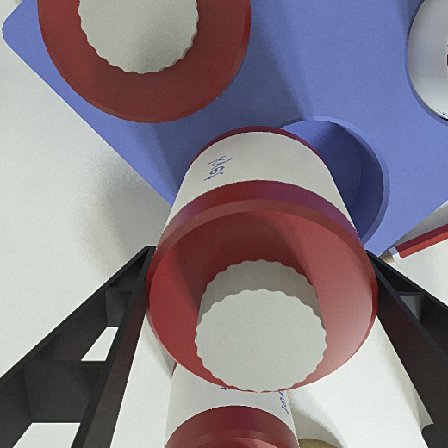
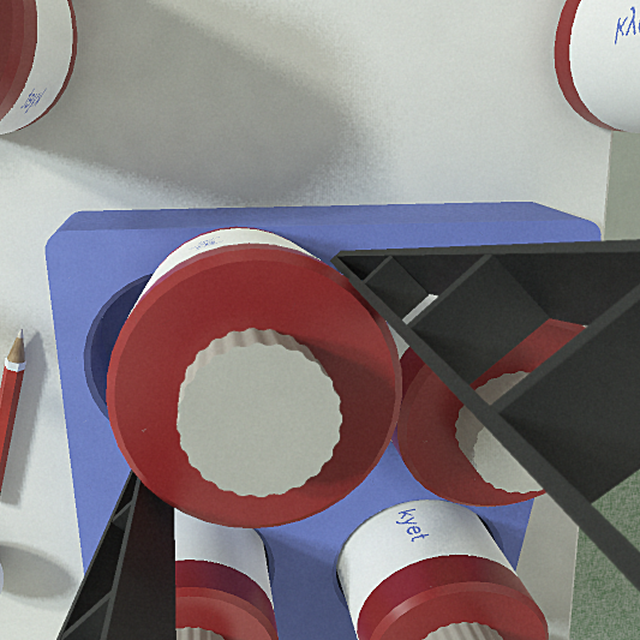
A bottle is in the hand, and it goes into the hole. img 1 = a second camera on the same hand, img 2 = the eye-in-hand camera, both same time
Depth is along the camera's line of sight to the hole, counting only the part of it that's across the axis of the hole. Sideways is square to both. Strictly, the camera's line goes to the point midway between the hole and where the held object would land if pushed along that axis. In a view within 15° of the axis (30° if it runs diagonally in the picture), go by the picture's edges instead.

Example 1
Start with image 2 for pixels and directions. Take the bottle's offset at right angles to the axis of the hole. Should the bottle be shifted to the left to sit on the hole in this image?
Yes
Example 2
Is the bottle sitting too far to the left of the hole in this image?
No
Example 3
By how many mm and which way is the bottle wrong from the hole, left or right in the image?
18.2 mm right
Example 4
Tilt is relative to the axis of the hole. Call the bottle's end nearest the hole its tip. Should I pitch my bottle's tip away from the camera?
No.
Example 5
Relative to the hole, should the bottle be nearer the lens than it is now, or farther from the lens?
Farther
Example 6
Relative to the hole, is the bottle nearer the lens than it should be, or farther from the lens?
Nearer
